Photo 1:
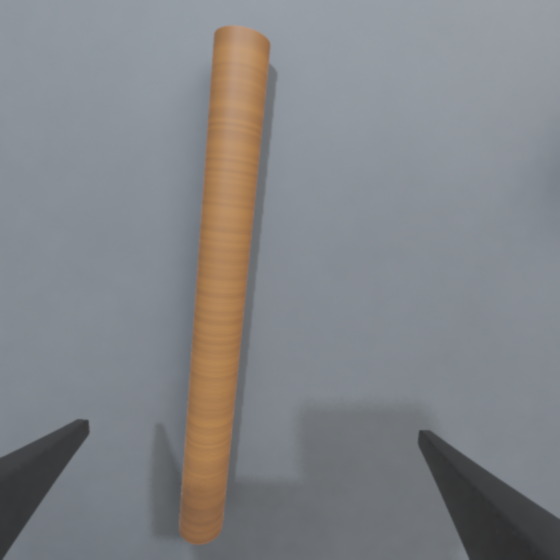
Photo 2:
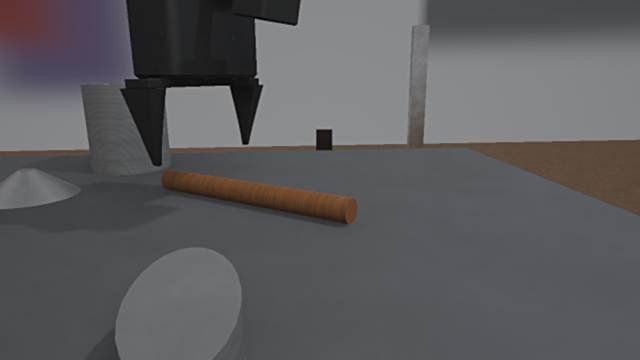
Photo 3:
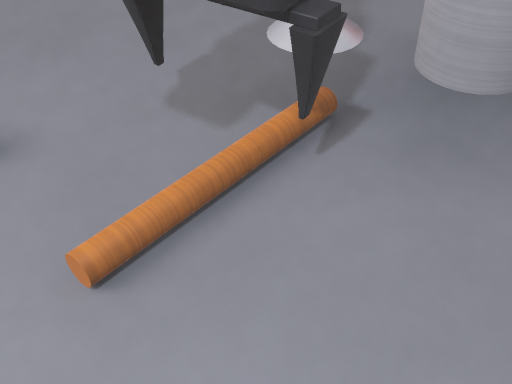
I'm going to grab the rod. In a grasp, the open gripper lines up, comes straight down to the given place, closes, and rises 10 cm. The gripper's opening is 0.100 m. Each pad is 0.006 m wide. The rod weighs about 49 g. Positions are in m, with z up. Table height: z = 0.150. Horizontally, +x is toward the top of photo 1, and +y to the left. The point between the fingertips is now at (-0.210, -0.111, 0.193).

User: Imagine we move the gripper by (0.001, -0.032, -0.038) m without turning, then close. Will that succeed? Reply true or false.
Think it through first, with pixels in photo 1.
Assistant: Open fingertips: (217, 368) and (461, 375)
Their height above the table: 0.006 m
Way in: a finger hits the rod at (209, 377).
Answer: false

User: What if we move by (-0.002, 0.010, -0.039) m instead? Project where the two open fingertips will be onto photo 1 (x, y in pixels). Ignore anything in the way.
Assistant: (120, 373) and (358, 381)

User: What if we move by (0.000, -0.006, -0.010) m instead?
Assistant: (124, 408) and (426, 418)
